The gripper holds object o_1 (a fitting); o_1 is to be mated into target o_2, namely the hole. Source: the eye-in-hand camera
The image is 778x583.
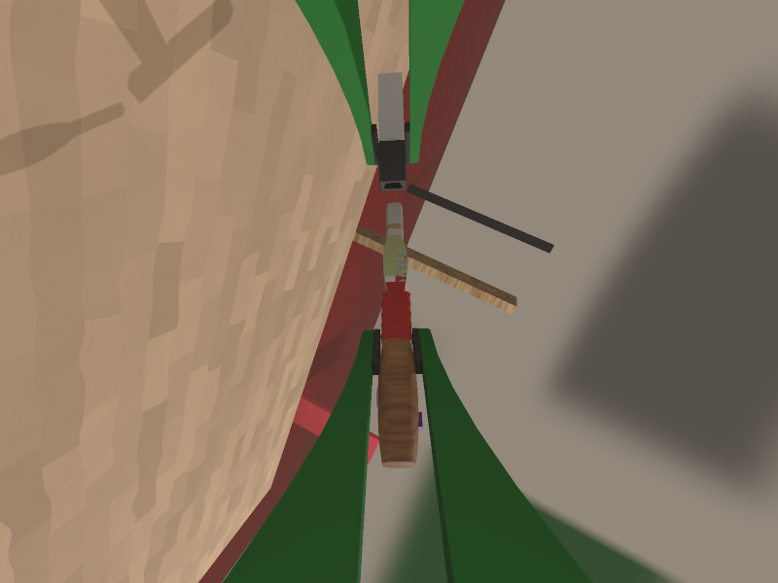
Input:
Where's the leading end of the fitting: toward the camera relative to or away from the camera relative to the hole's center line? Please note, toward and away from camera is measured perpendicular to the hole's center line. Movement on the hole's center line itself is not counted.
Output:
away

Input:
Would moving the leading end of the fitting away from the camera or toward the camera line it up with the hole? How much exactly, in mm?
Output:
1.7 mm toward

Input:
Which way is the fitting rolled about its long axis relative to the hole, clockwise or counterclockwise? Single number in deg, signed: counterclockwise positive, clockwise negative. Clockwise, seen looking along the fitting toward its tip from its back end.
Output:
-1.4

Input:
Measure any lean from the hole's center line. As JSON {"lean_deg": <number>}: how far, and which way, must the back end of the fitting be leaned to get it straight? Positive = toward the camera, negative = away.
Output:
{"lean_deg": -16.7}

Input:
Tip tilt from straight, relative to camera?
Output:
16.7° away from the camera.

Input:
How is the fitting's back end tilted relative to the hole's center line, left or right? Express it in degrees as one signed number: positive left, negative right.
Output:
0.3
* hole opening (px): (393, 185)
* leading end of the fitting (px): (394, 205)
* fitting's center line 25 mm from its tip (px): (395, 259)
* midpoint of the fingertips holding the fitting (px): (396, 335)
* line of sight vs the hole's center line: 55.1°
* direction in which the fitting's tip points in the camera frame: [0.00, -0.82, 0.57]
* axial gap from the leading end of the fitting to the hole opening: 6.9 mm
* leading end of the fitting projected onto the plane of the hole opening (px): (393, 188)
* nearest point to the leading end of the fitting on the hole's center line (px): (393, 202)
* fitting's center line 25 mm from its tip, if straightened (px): (395, 270)
